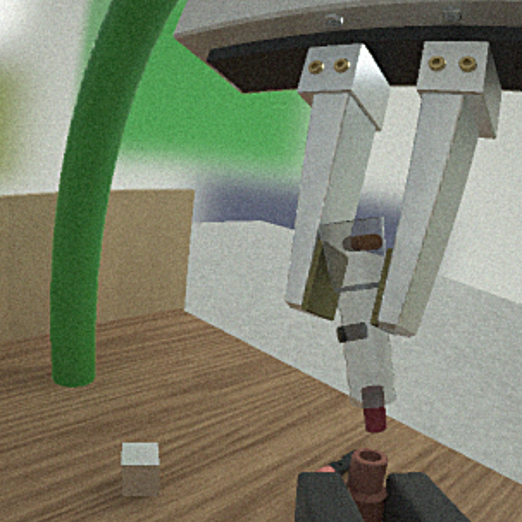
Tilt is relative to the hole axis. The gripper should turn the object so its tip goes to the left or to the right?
So the tip goes to the left.
